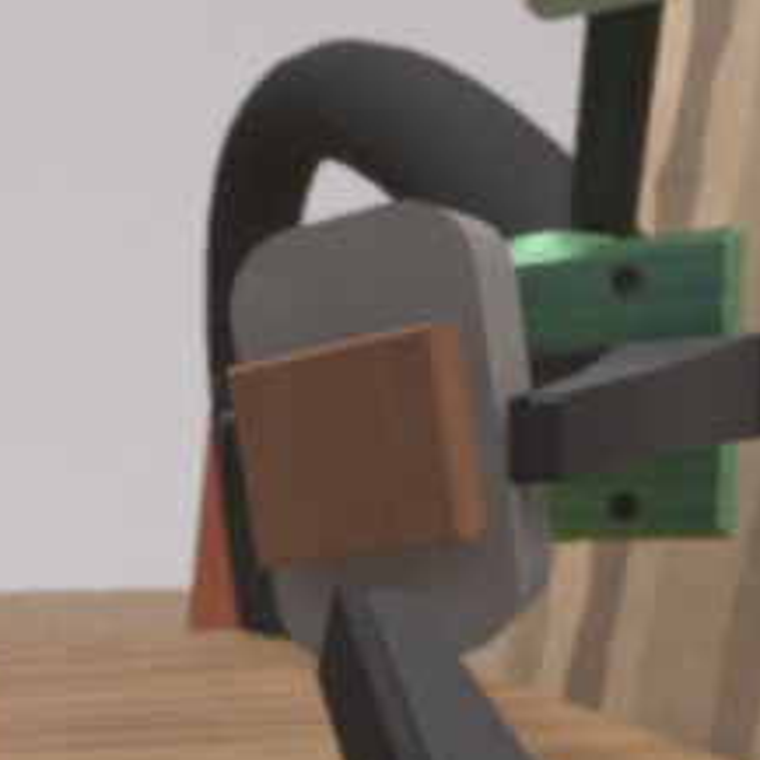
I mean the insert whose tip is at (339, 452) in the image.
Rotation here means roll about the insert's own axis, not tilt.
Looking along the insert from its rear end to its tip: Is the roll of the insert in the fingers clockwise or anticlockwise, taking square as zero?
Clockwise
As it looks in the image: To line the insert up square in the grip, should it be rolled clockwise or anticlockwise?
Clockwise
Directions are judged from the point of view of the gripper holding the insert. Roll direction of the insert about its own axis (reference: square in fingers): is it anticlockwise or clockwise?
Clockwise
